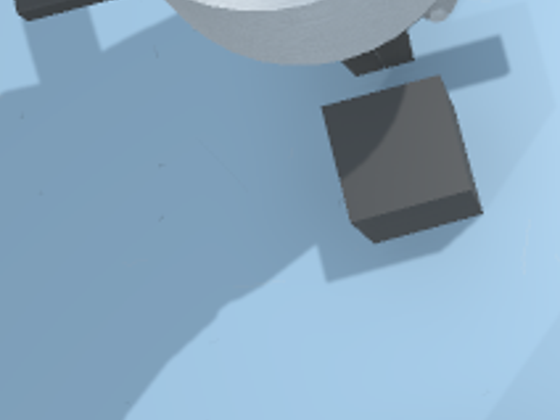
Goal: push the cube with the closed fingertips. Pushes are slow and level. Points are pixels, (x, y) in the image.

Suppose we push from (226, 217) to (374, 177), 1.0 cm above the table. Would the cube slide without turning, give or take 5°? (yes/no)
yes
